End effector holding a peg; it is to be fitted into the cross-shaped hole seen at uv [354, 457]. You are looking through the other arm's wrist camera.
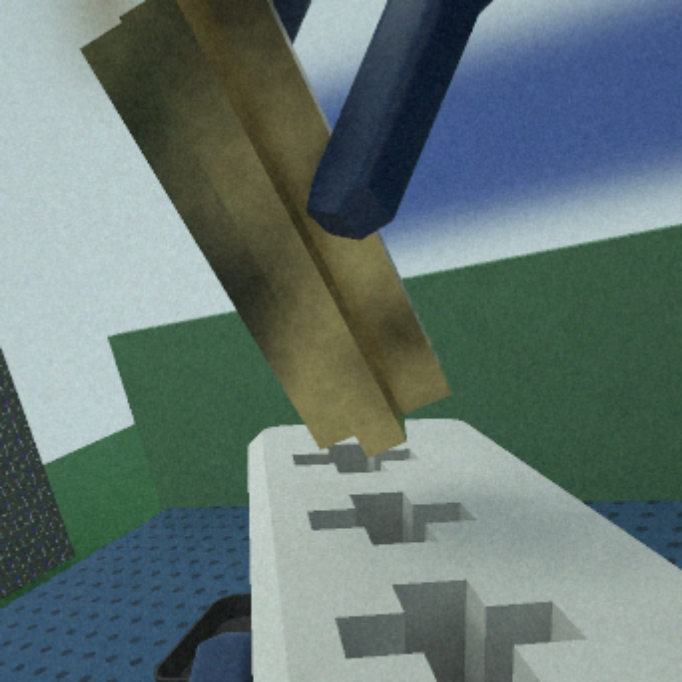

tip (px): (383, 413)
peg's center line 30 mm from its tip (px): (201, 69)
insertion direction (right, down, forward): [0.02, 0.97, 0.25]
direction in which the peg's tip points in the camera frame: [0.45, 0.75, 0.49]
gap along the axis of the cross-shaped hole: 8.7 mm
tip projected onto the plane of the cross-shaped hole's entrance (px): (384, 507)
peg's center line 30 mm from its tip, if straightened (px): (380, 33)
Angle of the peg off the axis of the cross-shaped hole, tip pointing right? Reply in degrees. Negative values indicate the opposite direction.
25
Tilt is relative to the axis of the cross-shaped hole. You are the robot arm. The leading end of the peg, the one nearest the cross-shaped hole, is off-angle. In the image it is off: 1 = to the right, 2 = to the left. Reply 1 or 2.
1
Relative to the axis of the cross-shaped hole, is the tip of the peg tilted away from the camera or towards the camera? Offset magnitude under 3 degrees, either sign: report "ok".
away
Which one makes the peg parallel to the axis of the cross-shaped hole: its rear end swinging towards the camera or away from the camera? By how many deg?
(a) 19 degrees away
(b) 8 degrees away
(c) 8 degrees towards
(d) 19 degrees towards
a
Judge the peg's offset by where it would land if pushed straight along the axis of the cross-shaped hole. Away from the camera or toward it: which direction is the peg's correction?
Away from the camera.
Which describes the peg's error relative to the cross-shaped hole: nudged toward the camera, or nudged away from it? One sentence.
It's nudged toward the camera.
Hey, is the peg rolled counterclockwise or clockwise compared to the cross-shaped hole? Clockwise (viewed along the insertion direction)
clockwise
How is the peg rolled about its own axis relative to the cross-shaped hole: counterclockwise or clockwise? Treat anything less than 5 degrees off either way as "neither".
clockwise
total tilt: 31 degrees
